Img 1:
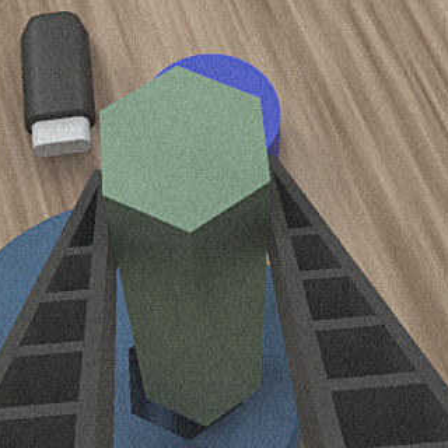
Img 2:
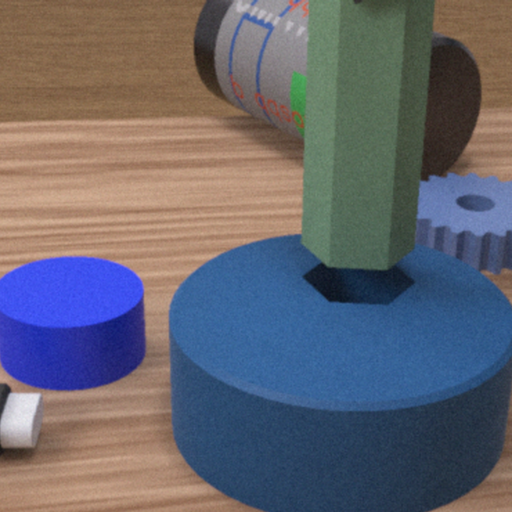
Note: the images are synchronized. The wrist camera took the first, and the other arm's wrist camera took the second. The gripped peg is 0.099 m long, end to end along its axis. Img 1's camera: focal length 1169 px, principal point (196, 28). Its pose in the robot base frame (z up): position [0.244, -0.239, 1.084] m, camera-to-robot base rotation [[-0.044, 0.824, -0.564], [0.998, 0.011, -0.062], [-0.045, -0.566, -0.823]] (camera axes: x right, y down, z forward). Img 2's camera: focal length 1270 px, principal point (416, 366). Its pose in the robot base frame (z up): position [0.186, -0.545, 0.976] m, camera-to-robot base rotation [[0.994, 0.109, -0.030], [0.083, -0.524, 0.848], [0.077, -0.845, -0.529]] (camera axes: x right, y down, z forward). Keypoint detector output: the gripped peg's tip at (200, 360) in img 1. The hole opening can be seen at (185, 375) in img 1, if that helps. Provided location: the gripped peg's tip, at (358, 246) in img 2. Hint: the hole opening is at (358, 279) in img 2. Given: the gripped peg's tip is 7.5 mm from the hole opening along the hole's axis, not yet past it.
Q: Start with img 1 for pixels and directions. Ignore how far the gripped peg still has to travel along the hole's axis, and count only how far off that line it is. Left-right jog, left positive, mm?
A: 3.9 mm
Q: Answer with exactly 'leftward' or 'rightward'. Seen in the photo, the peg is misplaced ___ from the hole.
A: rightward
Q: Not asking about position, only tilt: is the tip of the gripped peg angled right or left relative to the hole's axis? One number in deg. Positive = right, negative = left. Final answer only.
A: -1
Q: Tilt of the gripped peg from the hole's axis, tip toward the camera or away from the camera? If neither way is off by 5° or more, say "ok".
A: ok
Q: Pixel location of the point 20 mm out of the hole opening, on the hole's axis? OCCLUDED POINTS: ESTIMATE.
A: (180, 345)
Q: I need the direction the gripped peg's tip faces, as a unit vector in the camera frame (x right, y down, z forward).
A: [0.03, 0.57, 0.82]
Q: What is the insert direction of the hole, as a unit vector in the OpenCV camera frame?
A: [0.04, 0.57, 0.82]
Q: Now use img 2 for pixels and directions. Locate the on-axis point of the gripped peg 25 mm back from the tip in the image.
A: (363, 154)
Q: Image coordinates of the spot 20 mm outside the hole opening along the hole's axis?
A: (363, 208)
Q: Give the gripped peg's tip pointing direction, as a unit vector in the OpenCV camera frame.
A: [-0.08, 0.85, 0.52]
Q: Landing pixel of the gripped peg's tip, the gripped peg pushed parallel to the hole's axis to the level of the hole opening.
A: (356, 272)
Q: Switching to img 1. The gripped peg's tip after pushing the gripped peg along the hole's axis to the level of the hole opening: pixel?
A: (202, 371)
